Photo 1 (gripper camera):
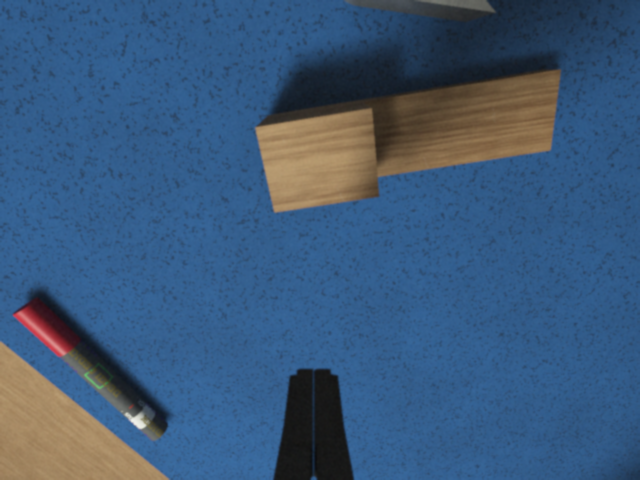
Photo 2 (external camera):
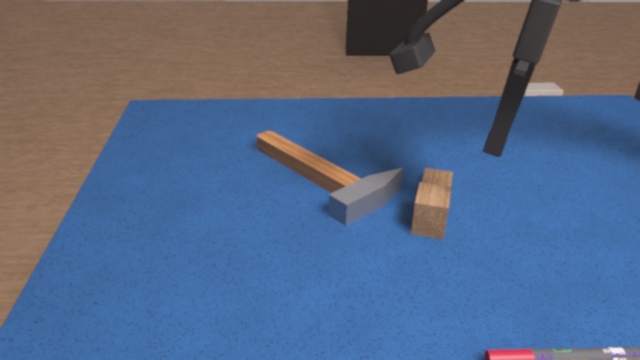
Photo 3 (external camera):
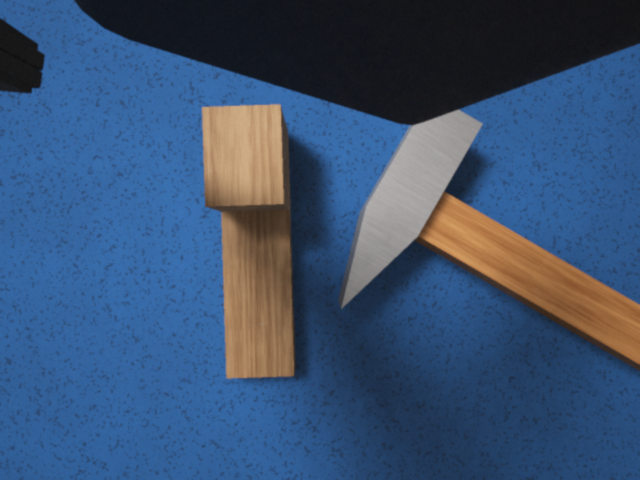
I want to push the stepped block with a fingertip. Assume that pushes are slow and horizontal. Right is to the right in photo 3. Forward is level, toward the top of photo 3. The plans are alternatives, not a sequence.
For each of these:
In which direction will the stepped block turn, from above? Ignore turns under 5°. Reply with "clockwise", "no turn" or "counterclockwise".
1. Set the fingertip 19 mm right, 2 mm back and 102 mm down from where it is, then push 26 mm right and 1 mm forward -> clockwise
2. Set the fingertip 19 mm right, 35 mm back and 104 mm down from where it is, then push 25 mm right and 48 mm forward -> clockwise
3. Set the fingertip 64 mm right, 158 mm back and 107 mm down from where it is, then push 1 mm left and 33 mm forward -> no turn
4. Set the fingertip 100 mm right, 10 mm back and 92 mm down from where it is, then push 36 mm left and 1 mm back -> counterclockwise
